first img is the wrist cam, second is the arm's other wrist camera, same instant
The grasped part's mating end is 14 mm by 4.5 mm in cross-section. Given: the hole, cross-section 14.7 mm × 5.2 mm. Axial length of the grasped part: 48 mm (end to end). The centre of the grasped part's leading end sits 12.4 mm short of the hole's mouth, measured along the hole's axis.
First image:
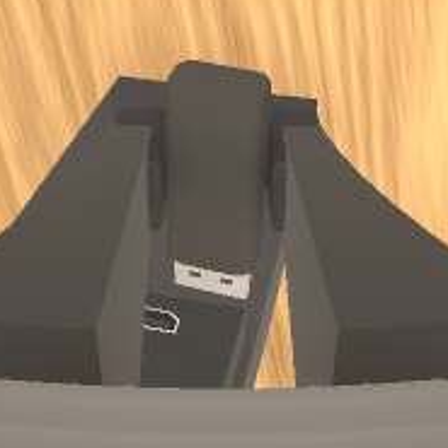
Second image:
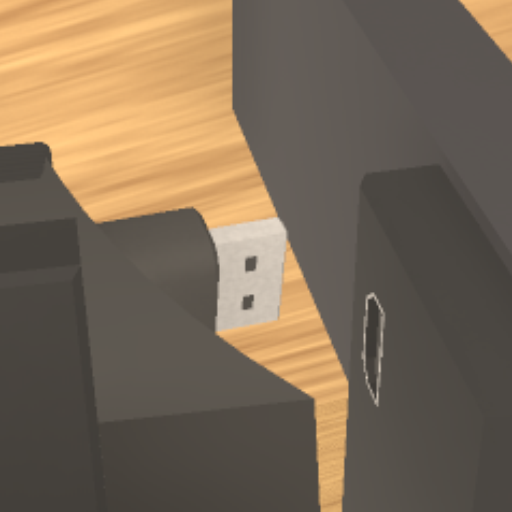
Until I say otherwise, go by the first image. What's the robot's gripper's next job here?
Tilt the grasped part's rear end 7° further from the camera, pivoting on its tip. Roll it 4° anticlockwise, as seen from its rear end. Move the grasped part 14.4 mm to the left and 4.0 mm further from the camera. Then slide it straight in.
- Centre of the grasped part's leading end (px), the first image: [213, 284]
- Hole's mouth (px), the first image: [141, 316]
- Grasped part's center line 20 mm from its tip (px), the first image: [215, 210]
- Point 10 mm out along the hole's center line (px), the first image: [139, 281]
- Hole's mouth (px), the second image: [372, 344]
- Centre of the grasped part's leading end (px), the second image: [276, 263]
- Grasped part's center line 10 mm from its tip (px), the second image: [196, 278]
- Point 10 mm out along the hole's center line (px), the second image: [294, 354]
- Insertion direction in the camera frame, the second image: [0.99, -0.11, 0.07]
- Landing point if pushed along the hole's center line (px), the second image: [378, 250]
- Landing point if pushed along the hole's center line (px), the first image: [213, 328]
